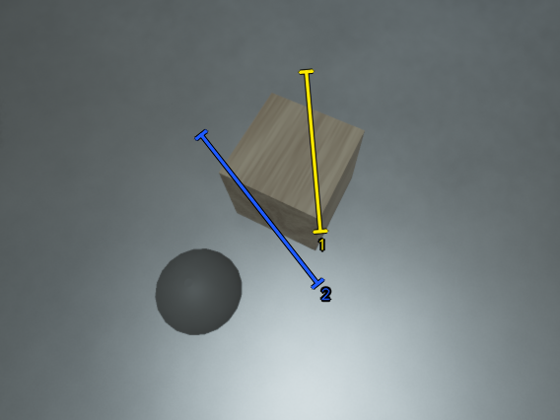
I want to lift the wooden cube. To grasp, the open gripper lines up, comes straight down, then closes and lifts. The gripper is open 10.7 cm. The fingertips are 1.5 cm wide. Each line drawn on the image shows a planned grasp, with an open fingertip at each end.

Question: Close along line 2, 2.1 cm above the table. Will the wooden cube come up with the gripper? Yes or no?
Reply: Yes
